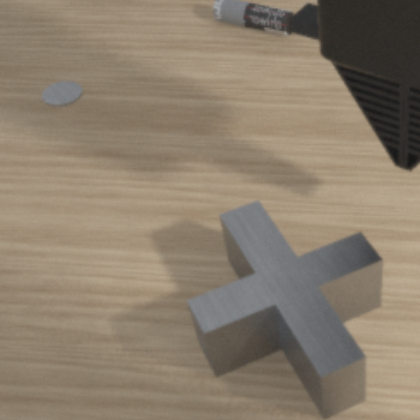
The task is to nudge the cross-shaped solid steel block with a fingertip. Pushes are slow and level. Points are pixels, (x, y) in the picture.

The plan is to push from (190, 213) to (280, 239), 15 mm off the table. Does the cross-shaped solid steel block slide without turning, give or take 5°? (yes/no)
no
